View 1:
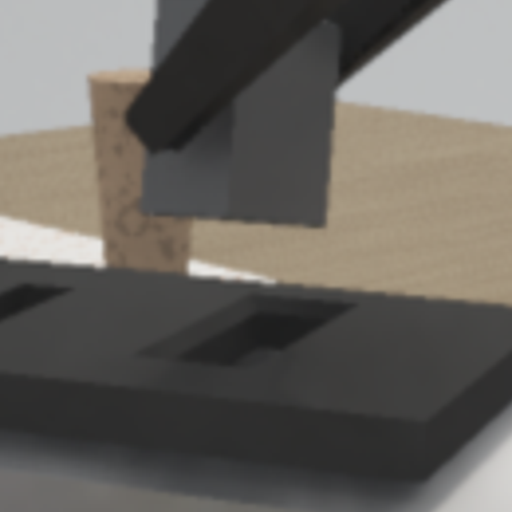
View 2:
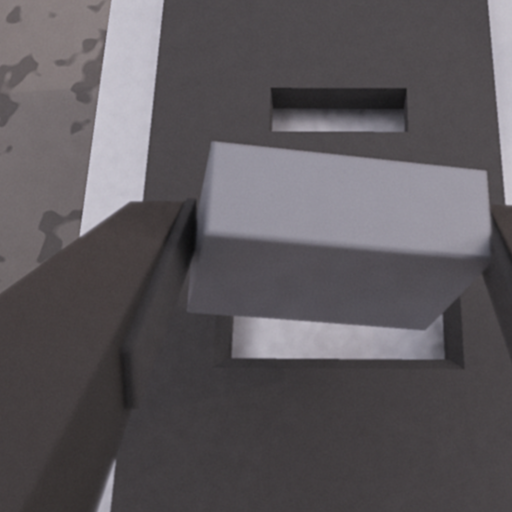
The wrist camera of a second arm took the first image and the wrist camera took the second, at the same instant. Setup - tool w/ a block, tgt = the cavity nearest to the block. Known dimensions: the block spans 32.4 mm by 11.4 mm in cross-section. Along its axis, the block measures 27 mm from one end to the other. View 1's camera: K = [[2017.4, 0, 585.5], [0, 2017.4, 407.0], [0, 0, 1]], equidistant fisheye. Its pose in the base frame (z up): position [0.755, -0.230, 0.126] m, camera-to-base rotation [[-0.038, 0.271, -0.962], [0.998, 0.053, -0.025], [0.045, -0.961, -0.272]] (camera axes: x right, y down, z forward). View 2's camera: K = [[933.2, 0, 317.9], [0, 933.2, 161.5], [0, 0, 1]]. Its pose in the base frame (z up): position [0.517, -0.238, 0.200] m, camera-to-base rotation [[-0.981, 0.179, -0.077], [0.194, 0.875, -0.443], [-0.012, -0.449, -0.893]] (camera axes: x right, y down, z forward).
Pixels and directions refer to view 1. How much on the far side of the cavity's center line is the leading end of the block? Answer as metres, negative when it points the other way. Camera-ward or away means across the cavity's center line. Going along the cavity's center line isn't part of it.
-0.004
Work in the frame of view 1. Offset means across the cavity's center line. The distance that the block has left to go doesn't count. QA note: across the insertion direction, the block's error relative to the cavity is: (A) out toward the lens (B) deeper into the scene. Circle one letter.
A
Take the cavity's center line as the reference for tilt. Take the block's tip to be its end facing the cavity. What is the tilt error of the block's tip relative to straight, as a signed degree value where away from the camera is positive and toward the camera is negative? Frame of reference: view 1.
-11°
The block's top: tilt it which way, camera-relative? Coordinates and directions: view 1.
Toward the camera.
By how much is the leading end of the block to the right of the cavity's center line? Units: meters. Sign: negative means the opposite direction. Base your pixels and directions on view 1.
-0.002
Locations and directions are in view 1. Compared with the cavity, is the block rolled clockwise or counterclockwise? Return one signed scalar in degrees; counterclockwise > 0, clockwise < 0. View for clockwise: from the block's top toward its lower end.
0
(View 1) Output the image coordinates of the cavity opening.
(251, 328)
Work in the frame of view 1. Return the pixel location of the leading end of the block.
(237, 222)
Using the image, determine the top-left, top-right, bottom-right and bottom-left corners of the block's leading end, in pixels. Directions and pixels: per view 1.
(139, 214), (226, 219), (326, 229), (247, 224)
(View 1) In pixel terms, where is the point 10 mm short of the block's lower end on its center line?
(243, 142)
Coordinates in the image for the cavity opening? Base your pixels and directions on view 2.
(338, 315)
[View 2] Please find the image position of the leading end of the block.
(308, 282)
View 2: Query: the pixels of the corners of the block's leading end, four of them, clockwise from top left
(193, 233), (421, 254), (424, 331), (186, 313)
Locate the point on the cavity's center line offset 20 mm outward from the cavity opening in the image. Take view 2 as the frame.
(339, 269)
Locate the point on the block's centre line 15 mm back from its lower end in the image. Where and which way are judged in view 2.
(331, 240)
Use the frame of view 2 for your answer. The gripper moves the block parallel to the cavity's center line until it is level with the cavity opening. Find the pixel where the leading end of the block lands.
(310, 314)
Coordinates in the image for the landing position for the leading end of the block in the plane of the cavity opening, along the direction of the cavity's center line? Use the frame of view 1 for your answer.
(237, 335)
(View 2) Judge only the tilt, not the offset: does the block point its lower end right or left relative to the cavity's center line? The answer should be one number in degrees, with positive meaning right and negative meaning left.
-12
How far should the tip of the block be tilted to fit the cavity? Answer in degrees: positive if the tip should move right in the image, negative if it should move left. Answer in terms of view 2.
+12°
